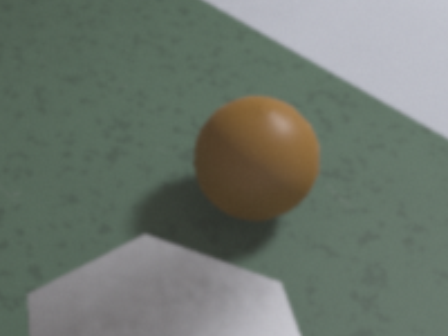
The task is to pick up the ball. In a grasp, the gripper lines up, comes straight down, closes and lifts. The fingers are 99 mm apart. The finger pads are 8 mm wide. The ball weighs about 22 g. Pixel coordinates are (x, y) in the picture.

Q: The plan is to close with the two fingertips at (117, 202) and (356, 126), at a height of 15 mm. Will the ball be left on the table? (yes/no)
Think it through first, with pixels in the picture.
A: Way in: clear.
The fingers overlap it by 26 mm from their tips.
Width at the pads: 40 mm
Once gripped, the pads press on it head-on.
Weight: about 22 g
Center of mass: (255, 158), 5 mm horizontally from the middle of where it's gripped
The pads can hold that.
Answer: no
